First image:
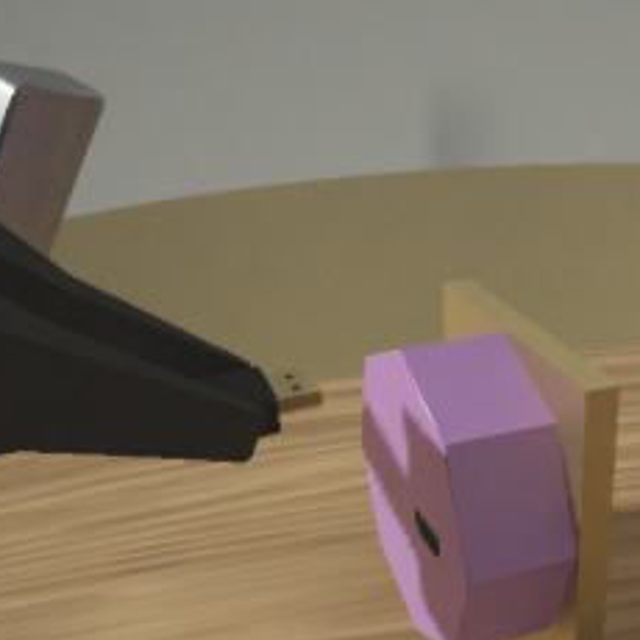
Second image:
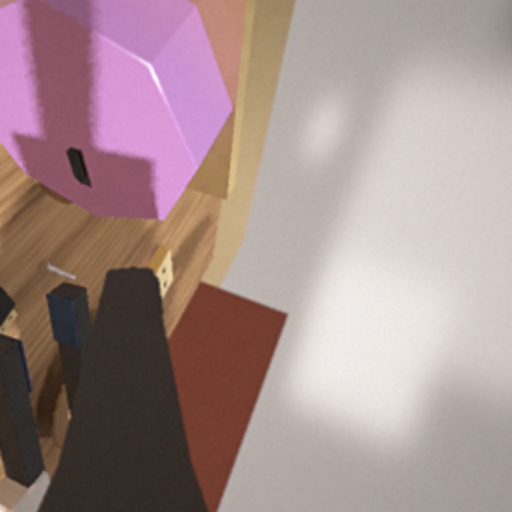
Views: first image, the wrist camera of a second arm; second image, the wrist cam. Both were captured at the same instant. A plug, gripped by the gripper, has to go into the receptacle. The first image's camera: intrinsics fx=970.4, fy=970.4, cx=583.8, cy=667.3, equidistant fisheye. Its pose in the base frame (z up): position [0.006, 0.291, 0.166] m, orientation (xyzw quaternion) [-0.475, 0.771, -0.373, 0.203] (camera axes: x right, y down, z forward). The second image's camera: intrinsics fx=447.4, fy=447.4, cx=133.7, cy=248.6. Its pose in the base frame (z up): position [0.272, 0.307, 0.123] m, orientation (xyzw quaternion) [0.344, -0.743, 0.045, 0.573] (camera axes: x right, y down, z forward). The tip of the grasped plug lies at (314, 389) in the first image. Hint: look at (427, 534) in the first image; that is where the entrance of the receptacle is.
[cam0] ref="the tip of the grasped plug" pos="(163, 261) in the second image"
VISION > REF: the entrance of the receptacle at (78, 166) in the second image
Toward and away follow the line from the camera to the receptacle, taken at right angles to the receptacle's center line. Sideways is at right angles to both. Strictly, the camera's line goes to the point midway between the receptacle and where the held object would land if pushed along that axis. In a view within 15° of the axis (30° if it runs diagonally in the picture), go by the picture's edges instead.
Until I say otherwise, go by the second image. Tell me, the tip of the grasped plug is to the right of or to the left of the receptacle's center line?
right
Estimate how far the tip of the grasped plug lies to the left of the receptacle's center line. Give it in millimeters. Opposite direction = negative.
-33.3
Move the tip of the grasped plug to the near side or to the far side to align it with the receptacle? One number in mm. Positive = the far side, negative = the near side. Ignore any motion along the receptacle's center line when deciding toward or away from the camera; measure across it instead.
19.1
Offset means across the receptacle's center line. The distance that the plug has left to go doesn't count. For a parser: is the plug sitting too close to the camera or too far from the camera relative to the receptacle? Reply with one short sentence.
It is too close to the camera.
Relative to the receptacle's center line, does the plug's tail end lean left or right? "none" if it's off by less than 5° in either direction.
none
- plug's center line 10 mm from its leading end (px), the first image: (264, 399)
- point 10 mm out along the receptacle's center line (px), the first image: (384, 545)
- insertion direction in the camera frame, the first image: [0.88, -0.27, 0.38]
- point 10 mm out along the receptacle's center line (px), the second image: (60, 190)
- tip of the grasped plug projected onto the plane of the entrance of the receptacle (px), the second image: (197, 200)
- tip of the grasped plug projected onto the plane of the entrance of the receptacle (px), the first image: (416, 368)
